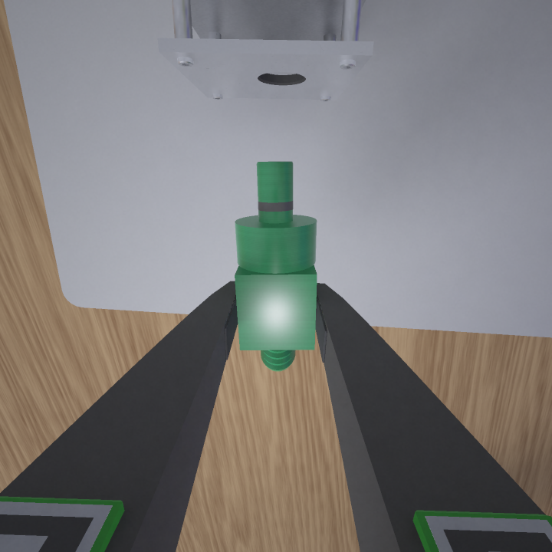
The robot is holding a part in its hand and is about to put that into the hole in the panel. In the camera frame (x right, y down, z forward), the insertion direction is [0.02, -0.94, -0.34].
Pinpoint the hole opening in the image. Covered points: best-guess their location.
[281, 79]
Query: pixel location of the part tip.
[274, 161]
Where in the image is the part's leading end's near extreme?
[274, 161]
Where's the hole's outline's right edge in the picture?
[303, 79]
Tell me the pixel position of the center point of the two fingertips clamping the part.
[277, 292]
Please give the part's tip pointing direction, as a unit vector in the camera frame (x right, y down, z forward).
[-0.02, -0.94, -0.35]
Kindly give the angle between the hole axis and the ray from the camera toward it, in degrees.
77
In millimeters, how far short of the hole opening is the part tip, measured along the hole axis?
27 mm
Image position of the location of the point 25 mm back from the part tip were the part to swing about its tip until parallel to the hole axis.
[273, 229]
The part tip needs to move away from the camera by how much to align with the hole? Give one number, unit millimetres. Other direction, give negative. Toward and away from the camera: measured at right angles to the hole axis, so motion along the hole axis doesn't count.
3
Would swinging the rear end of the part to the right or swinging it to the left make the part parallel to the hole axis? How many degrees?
2° left
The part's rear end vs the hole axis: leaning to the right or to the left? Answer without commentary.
Right
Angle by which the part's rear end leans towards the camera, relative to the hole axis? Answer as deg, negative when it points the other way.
0
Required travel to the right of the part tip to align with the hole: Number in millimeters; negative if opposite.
2
